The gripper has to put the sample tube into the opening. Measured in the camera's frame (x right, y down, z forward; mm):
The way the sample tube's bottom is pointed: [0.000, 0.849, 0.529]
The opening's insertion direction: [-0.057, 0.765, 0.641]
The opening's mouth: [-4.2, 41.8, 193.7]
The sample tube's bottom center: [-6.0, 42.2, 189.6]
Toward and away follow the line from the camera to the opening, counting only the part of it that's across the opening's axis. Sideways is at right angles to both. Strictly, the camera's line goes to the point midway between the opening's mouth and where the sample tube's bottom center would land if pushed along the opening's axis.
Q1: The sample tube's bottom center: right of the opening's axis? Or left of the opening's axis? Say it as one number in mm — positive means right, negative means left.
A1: -1.8
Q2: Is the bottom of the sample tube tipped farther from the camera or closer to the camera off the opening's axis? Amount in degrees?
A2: Closer, 8 degrees
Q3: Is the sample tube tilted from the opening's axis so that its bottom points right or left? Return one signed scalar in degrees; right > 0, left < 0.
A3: 4
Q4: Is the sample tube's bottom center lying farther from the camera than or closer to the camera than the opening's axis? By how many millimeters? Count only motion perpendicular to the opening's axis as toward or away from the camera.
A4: Closer, 3.4 mm
